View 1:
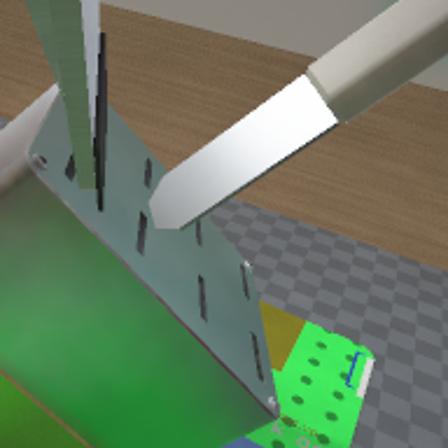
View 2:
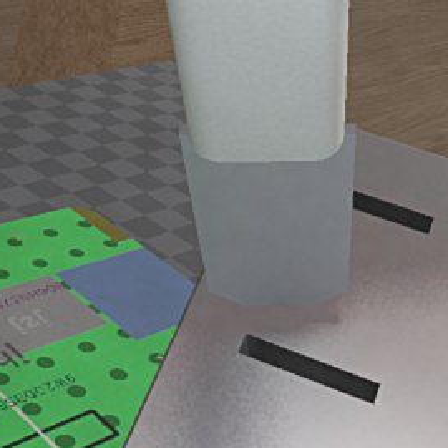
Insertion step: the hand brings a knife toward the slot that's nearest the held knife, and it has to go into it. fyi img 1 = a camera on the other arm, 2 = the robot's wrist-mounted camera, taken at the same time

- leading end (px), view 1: [152, 216]
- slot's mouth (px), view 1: [142, 232]
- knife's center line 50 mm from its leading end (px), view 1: [284, 124]
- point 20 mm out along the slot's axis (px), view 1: [188, 200]
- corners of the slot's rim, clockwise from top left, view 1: [140, 210], [147, 217], [143, 257], [136, 249]
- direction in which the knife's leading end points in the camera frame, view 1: [-0.76, 0.54, 0.37]
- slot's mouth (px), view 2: [308, 368]
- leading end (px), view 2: [279, 303]
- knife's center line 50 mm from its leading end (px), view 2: [270, 172]
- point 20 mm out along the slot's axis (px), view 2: [307, 328]
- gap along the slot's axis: 9.9 mm
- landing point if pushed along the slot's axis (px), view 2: [281, 323]
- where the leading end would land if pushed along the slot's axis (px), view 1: [129, 232]
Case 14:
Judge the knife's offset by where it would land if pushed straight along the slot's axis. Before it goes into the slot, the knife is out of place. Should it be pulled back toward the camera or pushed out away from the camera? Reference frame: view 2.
Pulled back
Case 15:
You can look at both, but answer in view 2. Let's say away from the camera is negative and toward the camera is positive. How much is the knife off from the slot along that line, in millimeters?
-8.5 mm
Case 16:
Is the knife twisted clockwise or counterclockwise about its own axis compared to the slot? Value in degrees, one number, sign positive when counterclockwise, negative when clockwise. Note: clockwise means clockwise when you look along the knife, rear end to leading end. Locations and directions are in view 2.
21
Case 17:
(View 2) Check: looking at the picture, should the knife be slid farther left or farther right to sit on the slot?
Farther right
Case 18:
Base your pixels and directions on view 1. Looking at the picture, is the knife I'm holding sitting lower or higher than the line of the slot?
higher
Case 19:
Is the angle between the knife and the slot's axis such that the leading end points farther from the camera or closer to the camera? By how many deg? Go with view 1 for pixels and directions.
0°
